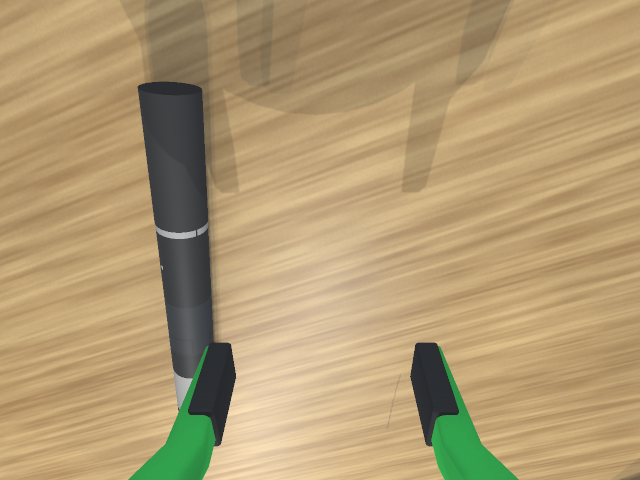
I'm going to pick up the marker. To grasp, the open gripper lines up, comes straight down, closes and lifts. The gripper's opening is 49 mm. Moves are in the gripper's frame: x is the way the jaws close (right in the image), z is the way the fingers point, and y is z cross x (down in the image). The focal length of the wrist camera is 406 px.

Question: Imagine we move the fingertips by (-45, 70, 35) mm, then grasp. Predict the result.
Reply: It's held firmly, and lifts cleanly.

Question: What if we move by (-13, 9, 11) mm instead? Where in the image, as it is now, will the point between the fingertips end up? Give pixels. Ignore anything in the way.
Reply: (280, 354)

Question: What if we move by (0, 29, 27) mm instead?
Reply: (323, 358)
